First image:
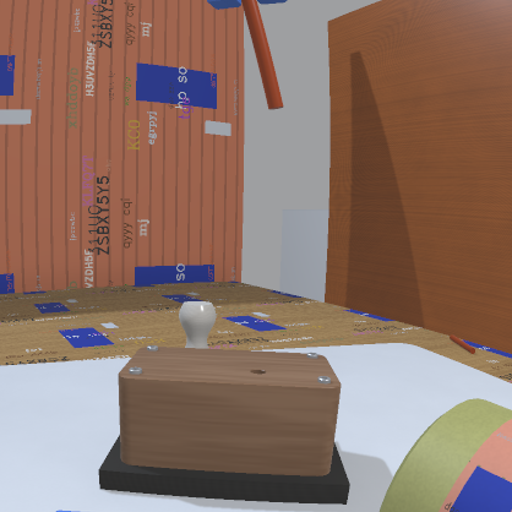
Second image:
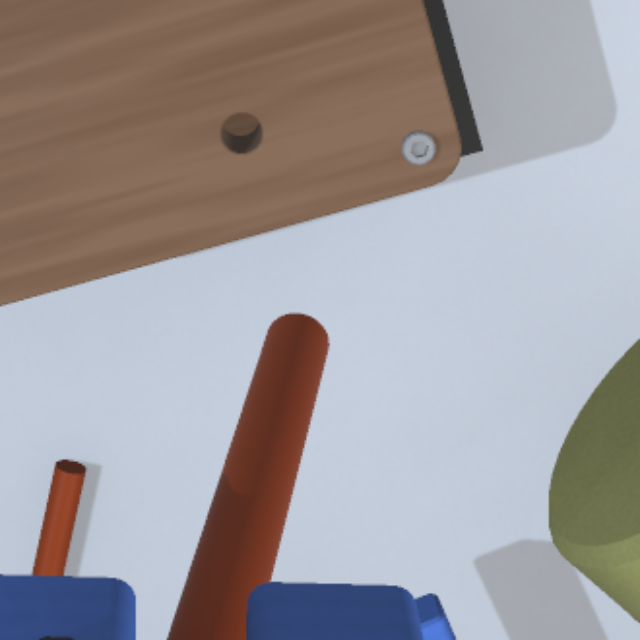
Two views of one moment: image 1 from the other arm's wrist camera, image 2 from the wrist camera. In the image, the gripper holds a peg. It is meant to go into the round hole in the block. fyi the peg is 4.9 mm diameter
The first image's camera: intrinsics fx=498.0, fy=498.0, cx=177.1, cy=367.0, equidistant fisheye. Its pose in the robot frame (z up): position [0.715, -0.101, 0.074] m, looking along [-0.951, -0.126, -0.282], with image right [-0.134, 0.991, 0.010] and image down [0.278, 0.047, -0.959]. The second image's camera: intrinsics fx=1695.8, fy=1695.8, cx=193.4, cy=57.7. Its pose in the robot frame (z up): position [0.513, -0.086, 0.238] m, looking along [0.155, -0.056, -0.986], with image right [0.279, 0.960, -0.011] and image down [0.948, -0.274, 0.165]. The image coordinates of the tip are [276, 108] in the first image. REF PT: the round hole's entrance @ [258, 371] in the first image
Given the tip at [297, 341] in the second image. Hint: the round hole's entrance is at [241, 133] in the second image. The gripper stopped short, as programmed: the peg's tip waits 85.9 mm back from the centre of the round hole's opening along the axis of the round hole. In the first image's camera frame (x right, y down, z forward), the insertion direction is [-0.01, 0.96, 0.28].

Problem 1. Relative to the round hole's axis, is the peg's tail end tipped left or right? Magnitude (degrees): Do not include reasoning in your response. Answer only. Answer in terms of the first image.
left, 12 degrees
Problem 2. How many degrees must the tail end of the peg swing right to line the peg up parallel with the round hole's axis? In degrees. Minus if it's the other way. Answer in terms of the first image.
12
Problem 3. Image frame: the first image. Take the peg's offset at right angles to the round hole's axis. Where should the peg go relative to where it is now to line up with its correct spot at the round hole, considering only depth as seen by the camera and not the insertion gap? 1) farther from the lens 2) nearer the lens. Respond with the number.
2
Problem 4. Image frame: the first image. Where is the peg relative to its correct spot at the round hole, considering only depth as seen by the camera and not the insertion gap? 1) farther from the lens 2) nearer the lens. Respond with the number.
1
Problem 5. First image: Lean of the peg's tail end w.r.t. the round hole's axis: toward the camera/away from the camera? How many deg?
toward, 6 degrees
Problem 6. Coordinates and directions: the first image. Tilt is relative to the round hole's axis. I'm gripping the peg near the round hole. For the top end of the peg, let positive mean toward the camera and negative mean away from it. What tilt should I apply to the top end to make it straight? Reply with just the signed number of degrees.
-6
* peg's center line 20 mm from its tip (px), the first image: [262, 49]
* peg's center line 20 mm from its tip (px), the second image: [256, 484]
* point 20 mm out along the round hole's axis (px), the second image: [244, 169]
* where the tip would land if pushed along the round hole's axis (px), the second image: [264, 118]
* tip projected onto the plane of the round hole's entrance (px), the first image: [267, 370]
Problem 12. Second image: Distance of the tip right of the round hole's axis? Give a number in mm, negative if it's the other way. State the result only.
2.8
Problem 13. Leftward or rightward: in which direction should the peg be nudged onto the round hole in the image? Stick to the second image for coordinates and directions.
Leftward
